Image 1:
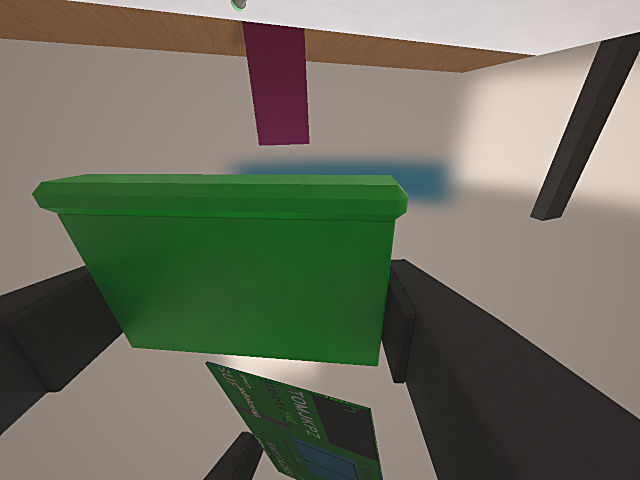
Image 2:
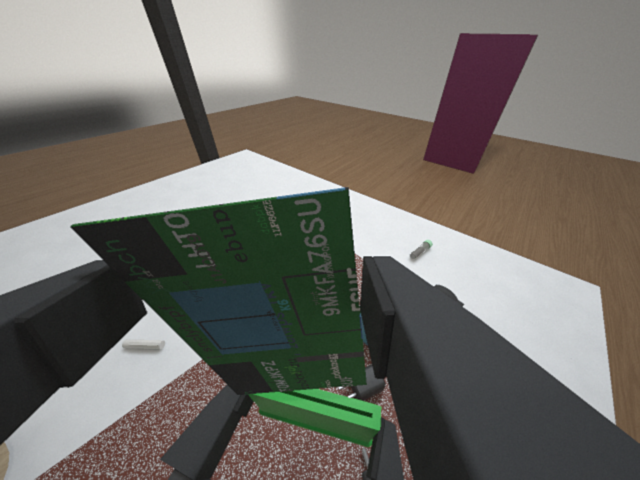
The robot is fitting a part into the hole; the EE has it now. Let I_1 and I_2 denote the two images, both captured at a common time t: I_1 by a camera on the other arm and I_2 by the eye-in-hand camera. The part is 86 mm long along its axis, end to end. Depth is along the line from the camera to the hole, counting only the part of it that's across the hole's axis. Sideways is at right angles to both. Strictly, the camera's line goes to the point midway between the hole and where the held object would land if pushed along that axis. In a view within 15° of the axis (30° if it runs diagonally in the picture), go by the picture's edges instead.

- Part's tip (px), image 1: x=275, y=382
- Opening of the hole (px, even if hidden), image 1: x=255, y=341
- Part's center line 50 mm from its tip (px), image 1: x=312, y=459
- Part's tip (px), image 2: x=301, y=389
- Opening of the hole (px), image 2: x=312, y=398
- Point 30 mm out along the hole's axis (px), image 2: x=308, y=376
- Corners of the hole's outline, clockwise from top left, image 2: x=258, y=381, x=371, y=413, x=371, y=417, x=256, y=385
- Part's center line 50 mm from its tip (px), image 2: x=263, y=318
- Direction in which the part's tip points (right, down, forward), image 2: [0.13, 0.78, 0.61]
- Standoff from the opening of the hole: 14.7 mm
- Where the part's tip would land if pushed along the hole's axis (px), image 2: x=303, y=398
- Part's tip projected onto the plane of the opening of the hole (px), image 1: x=268, y=345

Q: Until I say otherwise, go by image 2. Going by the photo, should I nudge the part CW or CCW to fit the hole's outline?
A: Nudge it 14.7° CW.

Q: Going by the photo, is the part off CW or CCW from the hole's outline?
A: It's off 14.7° CCW.

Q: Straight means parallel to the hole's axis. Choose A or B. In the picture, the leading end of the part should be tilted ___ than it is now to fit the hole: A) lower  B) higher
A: B

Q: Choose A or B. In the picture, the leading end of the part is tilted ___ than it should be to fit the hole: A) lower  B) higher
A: A

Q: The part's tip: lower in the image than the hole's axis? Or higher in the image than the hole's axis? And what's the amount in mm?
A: 0.0 mm

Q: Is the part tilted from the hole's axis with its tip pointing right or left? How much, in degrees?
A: Right, 8.2 degrees

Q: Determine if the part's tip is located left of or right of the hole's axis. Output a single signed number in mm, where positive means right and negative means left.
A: -3.9

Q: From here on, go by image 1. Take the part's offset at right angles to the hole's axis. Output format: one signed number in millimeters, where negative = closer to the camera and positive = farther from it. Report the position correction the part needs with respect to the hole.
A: 2.6

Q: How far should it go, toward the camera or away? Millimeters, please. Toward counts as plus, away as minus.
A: -2.6 mm
